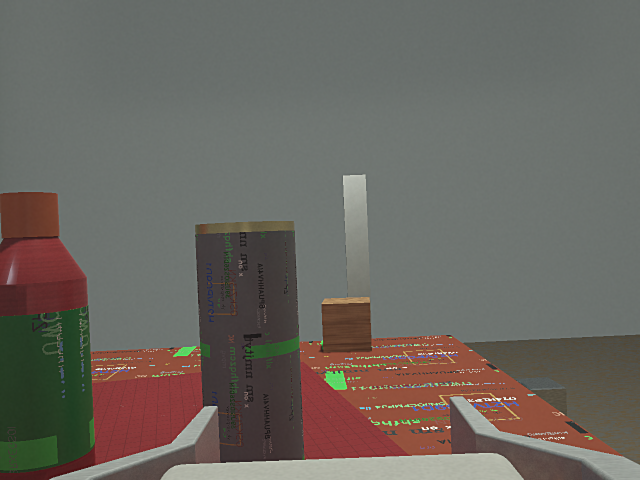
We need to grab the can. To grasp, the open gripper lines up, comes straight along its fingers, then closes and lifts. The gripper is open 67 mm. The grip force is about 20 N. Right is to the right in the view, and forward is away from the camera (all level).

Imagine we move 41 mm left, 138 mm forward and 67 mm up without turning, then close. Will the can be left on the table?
No.
